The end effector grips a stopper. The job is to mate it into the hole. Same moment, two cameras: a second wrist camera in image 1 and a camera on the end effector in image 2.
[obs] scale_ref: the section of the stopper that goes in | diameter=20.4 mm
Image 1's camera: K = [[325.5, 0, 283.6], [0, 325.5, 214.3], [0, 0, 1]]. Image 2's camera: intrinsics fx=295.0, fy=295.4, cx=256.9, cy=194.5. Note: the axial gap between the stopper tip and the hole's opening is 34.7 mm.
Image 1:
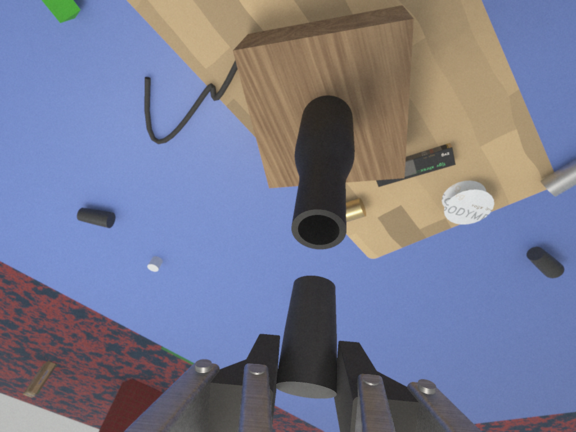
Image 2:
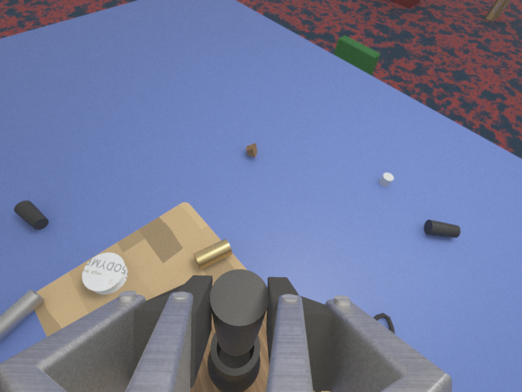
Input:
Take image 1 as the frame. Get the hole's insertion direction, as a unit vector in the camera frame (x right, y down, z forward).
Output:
[0.13, -0.65, 0.75]
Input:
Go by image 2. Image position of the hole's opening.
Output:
(235, 346)
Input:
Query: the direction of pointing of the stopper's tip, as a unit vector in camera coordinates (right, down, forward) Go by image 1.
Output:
[0.13, -0.76, 0.64]
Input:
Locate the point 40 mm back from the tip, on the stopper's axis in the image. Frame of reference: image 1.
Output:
(305, 388)
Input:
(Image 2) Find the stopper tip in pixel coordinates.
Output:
(236, 334)
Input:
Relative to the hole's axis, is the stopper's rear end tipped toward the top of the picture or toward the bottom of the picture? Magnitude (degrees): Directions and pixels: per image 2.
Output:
up, 8.8°
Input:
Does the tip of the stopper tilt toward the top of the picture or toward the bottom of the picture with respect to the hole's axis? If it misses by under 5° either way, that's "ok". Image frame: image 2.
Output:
down
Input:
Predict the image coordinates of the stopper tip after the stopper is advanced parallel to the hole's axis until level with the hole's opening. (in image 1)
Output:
(318, 230)
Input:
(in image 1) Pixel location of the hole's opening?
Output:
(318, 230)
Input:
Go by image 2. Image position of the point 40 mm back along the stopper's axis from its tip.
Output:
(239, 296)
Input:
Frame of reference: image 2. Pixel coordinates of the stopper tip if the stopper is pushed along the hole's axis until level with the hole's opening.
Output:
(235, 346)
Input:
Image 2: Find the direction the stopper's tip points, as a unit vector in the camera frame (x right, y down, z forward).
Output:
[-0.08, 0.69, 0.72]
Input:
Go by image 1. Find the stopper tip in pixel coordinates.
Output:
(314, 286)
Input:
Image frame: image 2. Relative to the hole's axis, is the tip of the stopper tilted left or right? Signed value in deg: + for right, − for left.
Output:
-0.1
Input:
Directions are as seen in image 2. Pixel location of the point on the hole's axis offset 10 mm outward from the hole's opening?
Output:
(235, 343)
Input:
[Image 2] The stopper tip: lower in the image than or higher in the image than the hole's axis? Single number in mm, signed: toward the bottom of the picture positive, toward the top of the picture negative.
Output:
-0.2
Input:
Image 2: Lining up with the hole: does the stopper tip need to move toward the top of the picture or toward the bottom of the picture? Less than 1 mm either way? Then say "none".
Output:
none
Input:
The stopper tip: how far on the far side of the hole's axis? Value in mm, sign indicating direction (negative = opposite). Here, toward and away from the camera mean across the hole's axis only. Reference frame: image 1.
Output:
0.2
